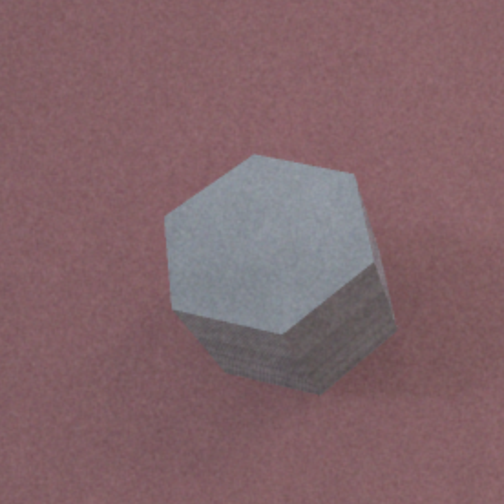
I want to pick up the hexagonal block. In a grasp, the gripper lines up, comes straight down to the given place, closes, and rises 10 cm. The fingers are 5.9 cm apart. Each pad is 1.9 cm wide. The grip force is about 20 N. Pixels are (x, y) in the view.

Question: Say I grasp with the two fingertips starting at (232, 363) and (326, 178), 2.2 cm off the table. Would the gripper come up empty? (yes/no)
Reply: no
